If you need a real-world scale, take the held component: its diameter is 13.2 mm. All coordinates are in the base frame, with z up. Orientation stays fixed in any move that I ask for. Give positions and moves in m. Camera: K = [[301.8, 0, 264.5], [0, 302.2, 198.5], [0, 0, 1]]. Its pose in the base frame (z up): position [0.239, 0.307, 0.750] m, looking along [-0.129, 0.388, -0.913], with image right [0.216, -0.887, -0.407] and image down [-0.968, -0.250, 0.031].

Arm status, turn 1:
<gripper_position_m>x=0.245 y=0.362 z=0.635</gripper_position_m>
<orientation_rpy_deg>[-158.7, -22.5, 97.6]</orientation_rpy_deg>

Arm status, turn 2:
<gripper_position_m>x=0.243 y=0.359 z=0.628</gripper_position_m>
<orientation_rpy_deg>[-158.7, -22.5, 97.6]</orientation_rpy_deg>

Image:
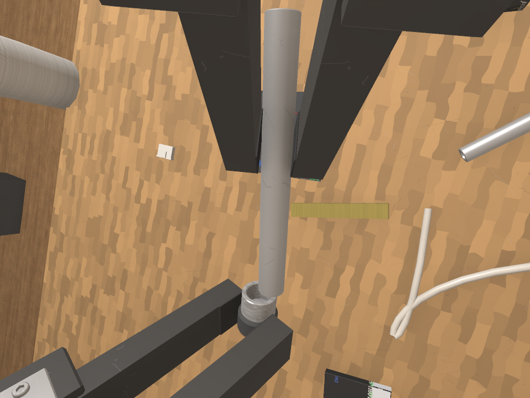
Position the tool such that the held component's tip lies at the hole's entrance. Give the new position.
x=0.239 y=0.364 z=0.629
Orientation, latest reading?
[-158.7, -22.5, 97.6]
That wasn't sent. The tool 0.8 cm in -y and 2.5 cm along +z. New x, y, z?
x=0.243 y=0.351 z=0.653
